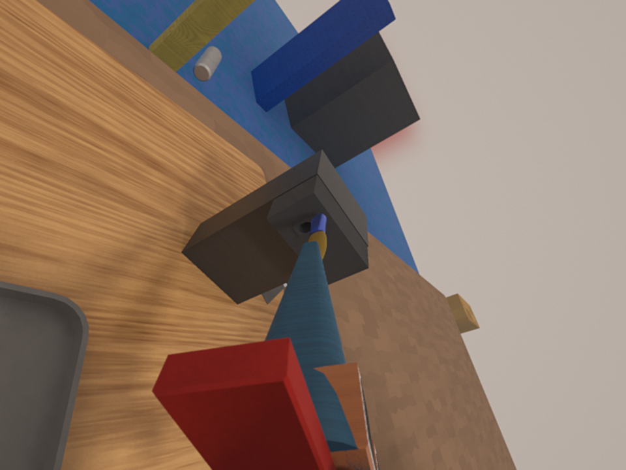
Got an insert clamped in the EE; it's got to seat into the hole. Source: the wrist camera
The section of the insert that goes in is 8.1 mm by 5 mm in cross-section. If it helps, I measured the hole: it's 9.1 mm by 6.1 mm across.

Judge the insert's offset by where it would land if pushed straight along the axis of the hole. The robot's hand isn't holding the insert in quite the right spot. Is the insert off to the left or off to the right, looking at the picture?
It's off to the right.

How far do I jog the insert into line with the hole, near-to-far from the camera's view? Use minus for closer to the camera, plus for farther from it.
+10 mm

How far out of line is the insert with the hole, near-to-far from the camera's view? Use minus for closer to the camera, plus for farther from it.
-10 mm

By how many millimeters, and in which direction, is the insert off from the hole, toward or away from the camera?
10 mm toward the camera

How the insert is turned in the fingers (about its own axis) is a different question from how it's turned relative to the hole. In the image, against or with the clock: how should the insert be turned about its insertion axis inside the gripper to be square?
with the clock

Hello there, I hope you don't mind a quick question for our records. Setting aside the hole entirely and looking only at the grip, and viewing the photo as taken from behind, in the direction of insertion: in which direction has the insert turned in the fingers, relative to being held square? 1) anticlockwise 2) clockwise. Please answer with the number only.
1

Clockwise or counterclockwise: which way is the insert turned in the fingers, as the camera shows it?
counterclockwise
